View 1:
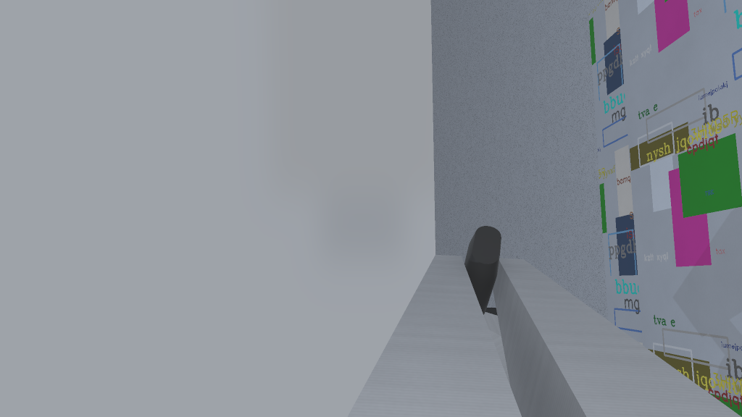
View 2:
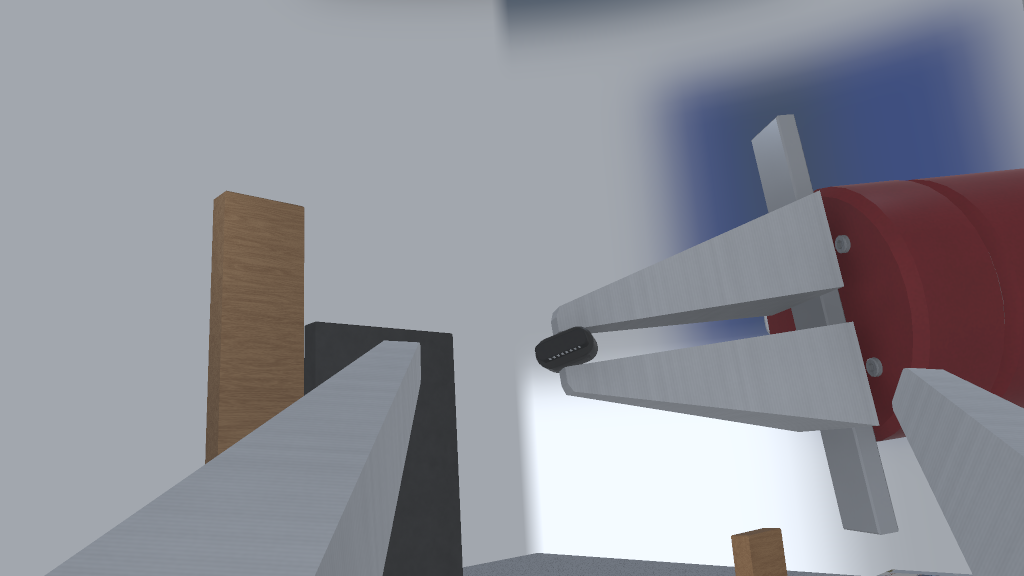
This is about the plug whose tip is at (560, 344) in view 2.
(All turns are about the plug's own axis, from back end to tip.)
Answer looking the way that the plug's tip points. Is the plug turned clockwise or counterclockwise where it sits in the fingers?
clockwise
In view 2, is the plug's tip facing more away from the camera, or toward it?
toward
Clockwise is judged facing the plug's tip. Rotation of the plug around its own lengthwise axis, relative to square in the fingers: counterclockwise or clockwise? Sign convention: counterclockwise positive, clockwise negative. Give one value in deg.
13
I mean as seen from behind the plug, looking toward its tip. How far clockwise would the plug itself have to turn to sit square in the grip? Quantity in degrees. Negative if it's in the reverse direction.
-13
